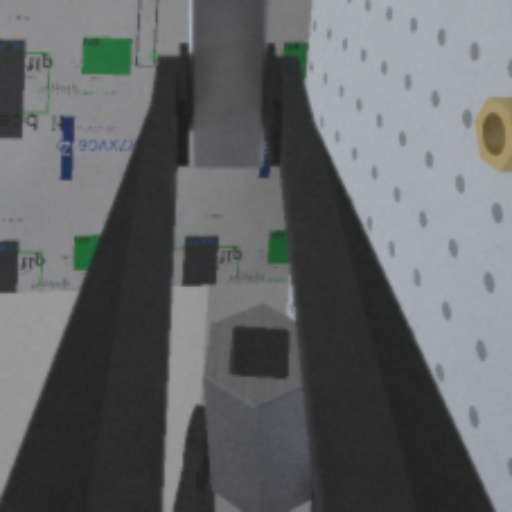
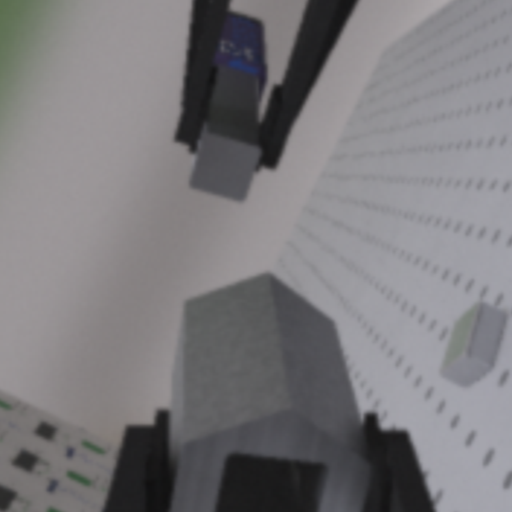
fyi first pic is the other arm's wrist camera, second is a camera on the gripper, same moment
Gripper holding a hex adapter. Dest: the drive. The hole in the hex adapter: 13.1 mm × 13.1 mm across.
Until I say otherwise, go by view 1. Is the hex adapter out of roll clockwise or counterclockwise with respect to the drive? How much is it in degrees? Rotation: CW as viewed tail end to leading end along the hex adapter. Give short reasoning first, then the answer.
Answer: Across its leading end, its midline runs from [206, 348] to [314, 354]
Matched to the drive, that would run from [206, 353] to [313, 349]
So it's rolled about 7° counterclockwise
So: Counterclockwise, 7°
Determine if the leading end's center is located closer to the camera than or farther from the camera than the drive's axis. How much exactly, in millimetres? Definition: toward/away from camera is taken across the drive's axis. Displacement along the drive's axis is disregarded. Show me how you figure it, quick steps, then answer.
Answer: View 1: leading end at [259, 351], drive at [226, 145]
View 2: leading end at [252, 348], drive at [224, 168]
Let g be the gap along the axis, d the offset away from view 1's camera, and s the offset to the right in view 1
s ≈ 7.8 mm
In view 1 it looks 44.8 mm out along the axis: 0.8 g - 0.6 d + 0.02 s = 44.8
In view 2 it looks 28.2 mm out along the axis: 0.31 g + 0.94 d + 0.15 s = 28.2
Solving: g = 62.0 mm, d = 8.3 mm
So: Farther, 8.3 mm
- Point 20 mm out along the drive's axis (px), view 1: [225, 230]
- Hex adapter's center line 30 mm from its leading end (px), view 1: [262, 439]
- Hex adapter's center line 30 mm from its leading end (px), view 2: [264, 456]
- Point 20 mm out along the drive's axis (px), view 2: [222, 200]
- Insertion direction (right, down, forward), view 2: [0.01, -0.45, 0.89]
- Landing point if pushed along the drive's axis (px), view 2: [251, 211]
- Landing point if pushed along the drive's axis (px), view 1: [269, 120]
